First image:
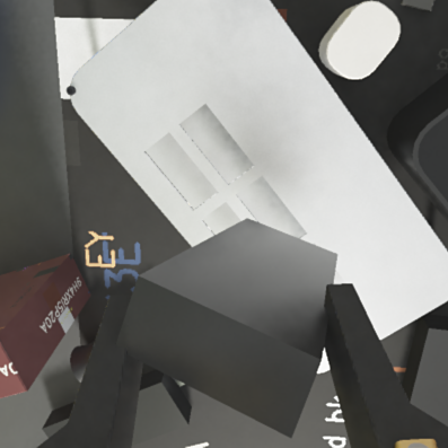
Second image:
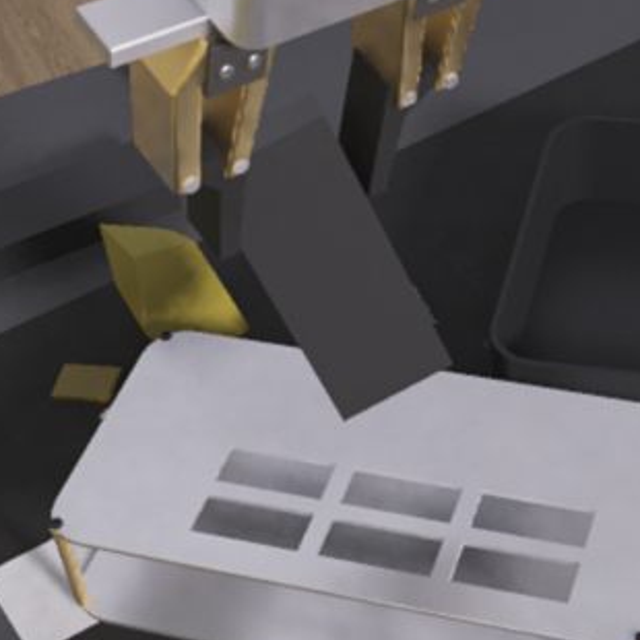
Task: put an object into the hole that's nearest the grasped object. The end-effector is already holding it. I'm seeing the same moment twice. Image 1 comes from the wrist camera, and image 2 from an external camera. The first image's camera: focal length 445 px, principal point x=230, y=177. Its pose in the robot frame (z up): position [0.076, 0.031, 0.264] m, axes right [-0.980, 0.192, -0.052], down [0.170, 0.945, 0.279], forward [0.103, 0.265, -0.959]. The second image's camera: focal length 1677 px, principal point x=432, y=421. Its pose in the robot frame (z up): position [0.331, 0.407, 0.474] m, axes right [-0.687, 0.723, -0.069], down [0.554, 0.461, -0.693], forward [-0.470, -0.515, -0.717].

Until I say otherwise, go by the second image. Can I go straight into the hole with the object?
Not yet. Tilt the object's back end 18° right and 6° to the near side, pivoting on its tip. Twist it 35° clockwise, as seen from its back end. Move the object 2 mm left and 4 mm to the near side. Then guide it straight in.
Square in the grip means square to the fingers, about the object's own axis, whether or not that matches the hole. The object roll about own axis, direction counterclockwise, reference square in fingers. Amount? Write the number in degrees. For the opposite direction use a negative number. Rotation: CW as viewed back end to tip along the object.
-22
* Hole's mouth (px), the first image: x=271, y=214
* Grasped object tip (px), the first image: x=284, y=254
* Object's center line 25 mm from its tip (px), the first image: x=274, y=268
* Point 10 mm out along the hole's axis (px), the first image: x=272, y=221
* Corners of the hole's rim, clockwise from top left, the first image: x=235, y=194, x=262, y=175, x=307, y=233, x=281, y=251
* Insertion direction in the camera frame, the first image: [0.05, -0.28, 0.96]
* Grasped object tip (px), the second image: x=391, y=379
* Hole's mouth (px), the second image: x=401, y=494
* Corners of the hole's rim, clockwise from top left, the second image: x=354, y=466, x=464, y=486, x=450, y=523, x=338, y=503
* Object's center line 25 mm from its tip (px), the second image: x=360, y=322
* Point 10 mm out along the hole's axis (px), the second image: x=398, y=475
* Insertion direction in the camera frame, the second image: [0.07, 0.69, 0.72]
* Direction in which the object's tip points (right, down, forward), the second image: [0.38, 0.69, 0.62]
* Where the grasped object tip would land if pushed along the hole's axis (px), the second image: x=404, y=486
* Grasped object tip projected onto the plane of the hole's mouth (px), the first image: x=278, y=209
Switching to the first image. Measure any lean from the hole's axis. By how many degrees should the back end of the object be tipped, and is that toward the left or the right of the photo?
10°, toward the right.
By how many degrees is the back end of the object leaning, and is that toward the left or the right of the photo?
10°, toward the left.
